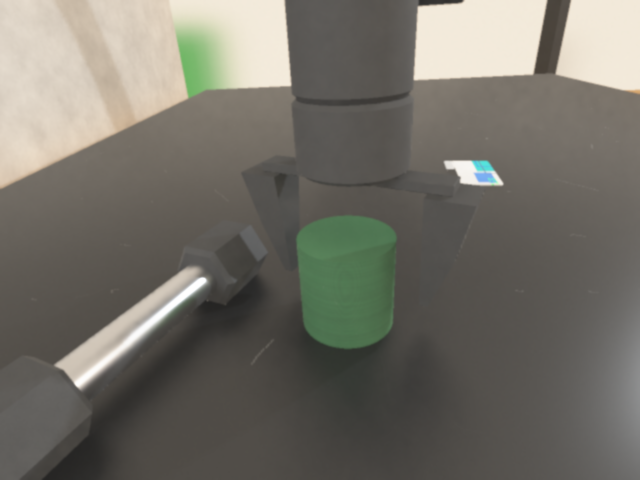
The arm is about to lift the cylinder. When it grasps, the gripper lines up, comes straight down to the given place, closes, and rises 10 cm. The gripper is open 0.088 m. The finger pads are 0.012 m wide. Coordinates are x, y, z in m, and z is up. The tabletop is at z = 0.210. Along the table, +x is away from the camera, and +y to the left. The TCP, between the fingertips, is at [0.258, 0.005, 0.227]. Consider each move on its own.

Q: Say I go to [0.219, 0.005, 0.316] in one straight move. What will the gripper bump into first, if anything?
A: Nothing

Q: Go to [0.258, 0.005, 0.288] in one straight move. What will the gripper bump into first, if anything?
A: Nothing

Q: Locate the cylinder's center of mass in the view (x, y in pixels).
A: [346, 278]

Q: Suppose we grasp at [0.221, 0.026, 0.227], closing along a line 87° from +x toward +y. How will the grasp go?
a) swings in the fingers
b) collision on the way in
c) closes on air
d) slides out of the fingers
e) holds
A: d

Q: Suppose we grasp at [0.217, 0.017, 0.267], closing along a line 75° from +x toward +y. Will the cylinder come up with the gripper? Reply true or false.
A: false

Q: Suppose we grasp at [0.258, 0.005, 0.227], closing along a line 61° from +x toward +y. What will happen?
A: It's held firmly, and lifts cleanly.

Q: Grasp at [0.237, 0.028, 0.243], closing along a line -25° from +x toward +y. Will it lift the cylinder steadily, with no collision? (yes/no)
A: yes

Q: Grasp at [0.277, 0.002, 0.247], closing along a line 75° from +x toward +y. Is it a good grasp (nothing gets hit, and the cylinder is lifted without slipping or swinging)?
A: No.

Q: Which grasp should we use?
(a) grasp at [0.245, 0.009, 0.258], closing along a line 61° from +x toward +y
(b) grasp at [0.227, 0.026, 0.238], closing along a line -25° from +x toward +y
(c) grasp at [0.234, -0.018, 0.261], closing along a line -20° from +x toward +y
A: (a)

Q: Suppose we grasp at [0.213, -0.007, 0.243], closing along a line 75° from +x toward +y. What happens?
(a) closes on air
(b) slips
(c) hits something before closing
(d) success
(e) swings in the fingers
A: c

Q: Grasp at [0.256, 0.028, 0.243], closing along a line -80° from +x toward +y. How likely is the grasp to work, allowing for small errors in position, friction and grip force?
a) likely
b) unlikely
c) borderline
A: c

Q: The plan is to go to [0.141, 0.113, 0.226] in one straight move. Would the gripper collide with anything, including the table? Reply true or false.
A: true
